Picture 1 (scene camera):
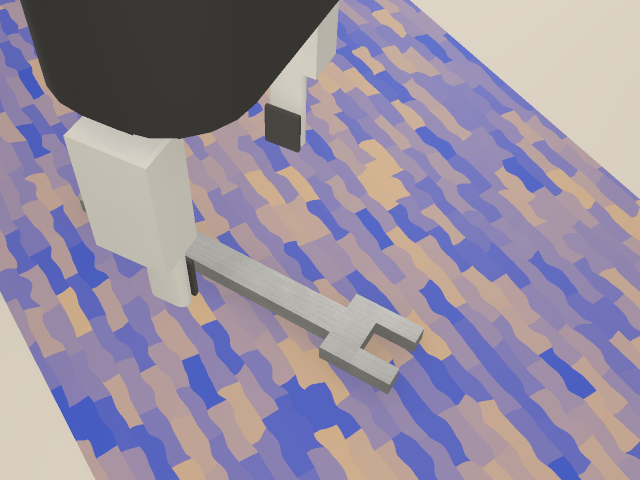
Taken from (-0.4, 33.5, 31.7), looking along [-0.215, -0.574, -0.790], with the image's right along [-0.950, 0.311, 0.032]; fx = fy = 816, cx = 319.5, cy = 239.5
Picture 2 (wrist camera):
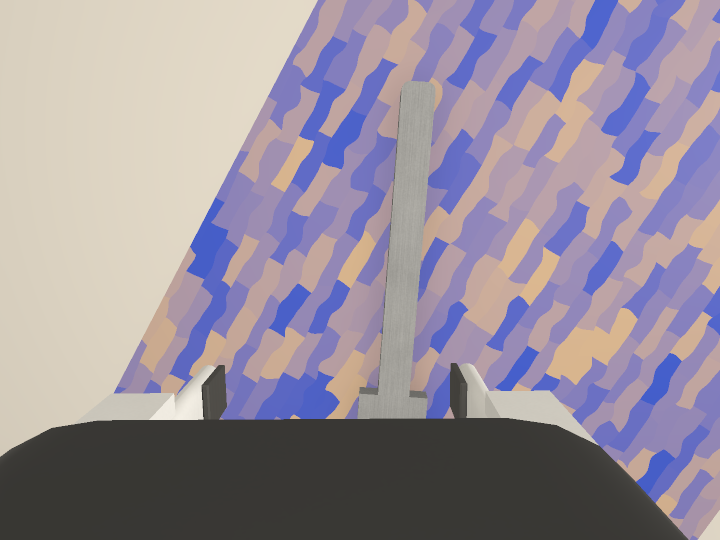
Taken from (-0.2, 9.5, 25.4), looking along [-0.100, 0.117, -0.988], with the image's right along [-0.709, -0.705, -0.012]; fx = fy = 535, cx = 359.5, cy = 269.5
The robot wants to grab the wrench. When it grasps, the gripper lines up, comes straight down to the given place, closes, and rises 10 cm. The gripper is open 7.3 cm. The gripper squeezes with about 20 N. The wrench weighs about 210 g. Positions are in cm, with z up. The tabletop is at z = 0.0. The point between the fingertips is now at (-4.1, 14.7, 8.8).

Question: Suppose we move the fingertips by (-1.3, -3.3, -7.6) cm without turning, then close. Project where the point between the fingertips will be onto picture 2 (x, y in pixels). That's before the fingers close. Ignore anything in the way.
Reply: (417, 296)

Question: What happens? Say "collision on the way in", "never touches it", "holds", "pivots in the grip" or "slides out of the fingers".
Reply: never touches it

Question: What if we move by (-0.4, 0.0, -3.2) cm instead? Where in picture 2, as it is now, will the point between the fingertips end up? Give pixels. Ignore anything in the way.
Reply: (349, 361)

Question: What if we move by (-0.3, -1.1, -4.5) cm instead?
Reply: (366, 331)

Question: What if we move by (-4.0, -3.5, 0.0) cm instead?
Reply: (500, 394)

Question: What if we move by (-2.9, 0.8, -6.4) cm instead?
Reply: (379, 387)
